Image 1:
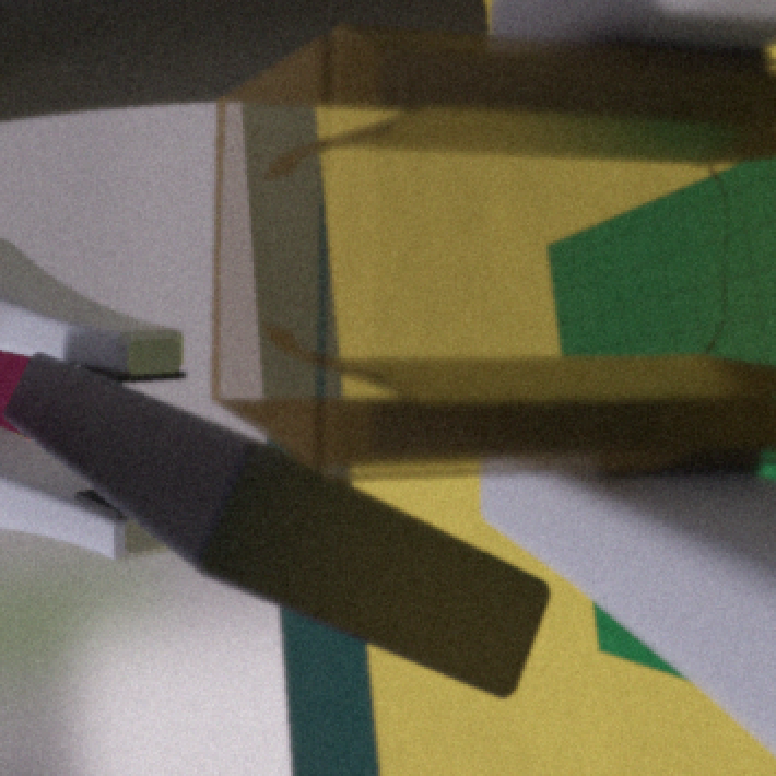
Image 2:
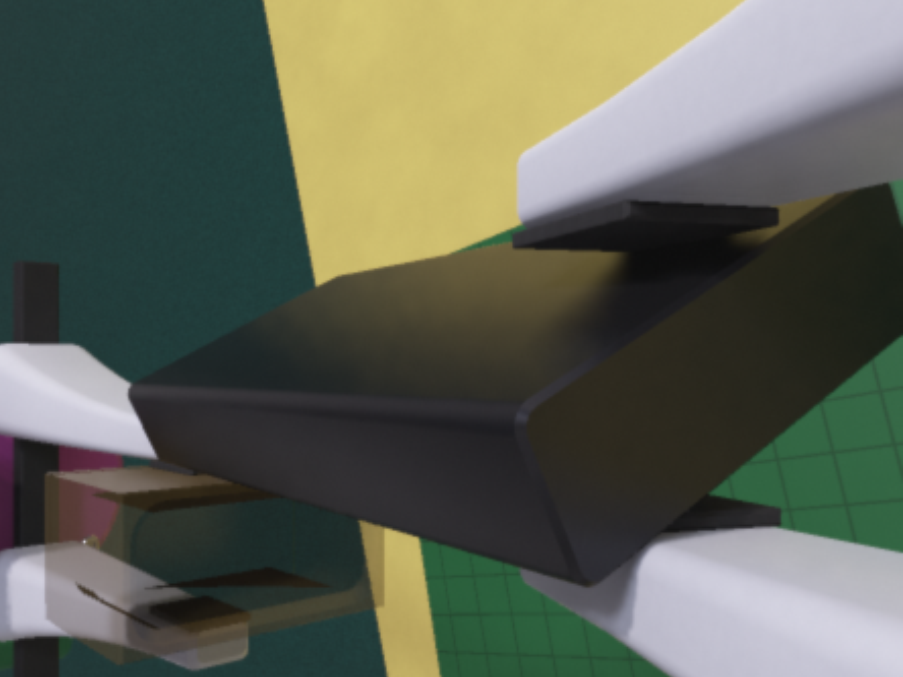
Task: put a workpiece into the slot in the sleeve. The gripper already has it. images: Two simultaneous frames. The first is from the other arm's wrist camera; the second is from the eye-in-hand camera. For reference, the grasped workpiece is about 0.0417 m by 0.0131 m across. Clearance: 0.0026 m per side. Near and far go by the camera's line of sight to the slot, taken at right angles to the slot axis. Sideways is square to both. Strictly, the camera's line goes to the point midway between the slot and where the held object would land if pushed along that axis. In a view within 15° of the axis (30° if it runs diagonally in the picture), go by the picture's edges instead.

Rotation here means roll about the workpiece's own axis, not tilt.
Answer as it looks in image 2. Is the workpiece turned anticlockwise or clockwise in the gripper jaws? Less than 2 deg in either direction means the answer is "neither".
anticlockwise
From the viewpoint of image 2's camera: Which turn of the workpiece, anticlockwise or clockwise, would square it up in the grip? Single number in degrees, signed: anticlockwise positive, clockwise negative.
-26
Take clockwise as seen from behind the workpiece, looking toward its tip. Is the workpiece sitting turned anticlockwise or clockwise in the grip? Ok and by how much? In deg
26 deg anticlockwise
